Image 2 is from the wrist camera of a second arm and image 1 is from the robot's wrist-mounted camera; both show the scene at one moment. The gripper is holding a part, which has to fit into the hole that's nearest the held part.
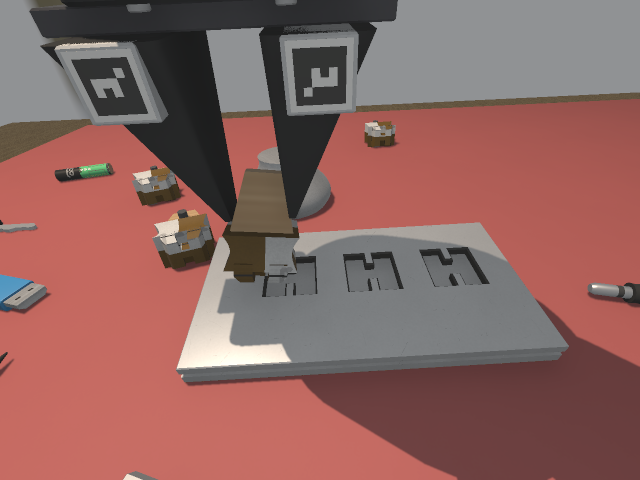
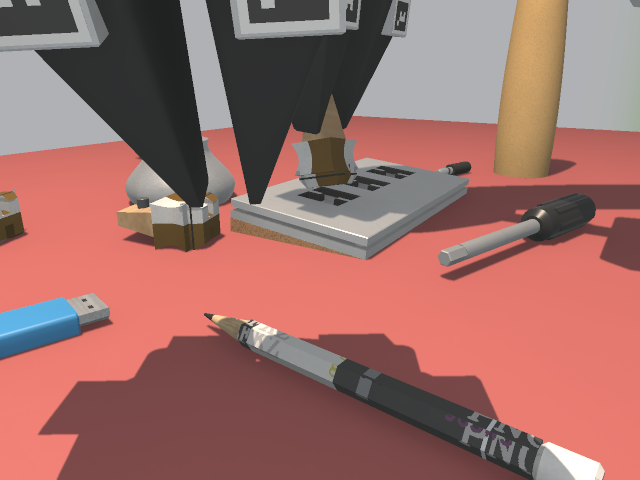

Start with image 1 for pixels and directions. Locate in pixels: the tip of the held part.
(261, 272)
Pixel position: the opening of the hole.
(290, 275)
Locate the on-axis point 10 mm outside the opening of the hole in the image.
(288, 259)
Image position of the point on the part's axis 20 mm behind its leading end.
(262, 228)
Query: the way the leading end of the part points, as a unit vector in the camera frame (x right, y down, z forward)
[-0.09, 0.92, 0.38]
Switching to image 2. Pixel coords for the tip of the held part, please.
(329, 185)
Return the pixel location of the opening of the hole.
(329, 195)
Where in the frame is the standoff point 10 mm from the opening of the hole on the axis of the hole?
(331, 176)
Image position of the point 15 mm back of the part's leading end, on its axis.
(326, 154)
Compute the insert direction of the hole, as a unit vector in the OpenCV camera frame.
[-0.08, 0.93, 0.36]
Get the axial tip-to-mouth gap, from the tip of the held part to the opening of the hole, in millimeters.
8.7
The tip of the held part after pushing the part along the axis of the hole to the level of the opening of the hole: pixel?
(328, 202)
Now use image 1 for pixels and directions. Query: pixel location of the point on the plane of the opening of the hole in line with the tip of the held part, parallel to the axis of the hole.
(265, 286)
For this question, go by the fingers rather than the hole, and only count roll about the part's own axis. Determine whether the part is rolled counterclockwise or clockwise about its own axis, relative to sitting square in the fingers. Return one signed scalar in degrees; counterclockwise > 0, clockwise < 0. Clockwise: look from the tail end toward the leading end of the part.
+5.3
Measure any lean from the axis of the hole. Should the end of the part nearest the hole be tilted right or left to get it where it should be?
right
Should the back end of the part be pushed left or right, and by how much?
Left, 11.4°
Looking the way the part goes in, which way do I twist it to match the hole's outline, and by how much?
Clockwise, 4.1°
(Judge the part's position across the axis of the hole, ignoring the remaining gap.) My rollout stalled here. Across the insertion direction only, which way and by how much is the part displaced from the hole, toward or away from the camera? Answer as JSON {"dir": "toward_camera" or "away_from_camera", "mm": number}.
{"dir": "toward_camera", "mm": 3.6}
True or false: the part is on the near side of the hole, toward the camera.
True
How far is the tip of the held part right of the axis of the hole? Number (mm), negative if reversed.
-12.0
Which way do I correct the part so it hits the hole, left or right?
right
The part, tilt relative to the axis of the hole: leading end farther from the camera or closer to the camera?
closer
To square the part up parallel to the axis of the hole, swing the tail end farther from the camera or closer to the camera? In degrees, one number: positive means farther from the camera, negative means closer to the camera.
-16.1
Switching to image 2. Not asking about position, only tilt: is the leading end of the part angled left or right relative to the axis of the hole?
right
